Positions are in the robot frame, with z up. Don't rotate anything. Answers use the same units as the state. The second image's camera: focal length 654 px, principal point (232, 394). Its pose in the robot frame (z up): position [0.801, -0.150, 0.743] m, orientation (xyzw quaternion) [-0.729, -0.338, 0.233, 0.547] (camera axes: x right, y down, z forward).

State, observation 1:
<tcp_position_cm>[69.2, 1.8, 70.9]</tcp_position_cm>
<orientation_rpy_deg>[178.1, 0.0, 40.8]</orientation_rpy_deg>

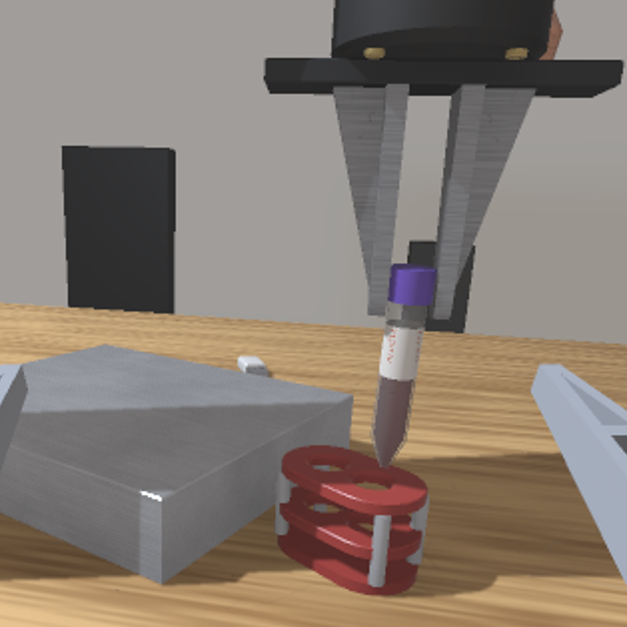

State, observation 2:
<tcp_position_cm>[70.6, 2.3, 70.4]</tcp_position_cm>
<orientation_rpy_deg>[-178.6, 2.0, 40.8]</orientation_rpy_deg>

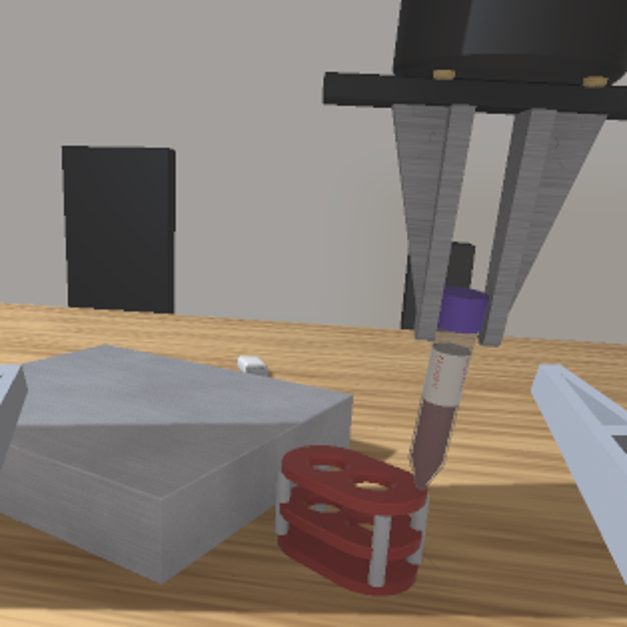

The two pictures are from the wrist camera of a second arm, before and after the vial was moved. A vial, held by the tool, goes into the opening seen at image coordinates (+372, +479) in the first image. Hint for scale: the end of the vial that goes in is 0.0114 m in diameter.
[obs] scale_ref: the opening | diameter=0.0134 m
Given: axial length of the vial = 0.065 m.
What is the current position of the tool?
[70.6, 2.3, 70.4]
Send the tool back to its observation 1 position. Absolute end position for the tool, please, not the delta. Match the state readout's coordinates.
[69.2, 1.8, 70.9]
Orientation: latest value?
[-178.6, 2.0, 40.8]
